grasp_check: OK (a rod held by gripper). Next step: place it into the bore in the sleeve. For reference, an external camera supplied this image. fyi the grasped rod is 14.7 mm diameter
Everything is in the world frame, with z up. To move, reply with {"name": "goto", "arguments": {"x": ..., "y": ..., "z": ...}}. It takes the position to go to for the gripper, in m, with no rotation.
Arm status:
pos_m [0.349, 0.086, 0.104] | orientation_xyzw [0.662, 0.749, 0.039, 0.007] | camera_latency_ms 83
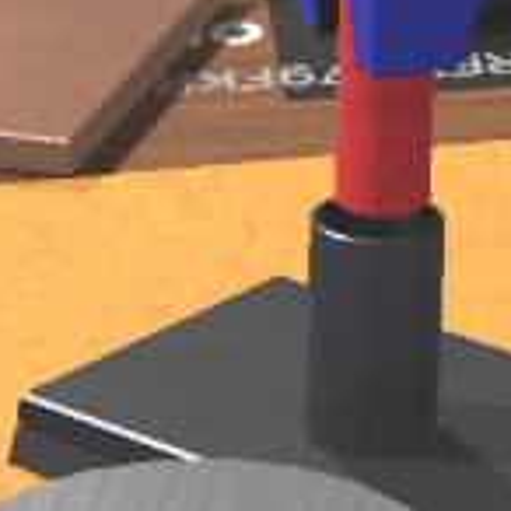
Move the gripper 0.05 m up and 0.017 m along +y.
{"name": "goto", "arguments": {"x": 0.349, "y": 0.103, "z": 0.154}}
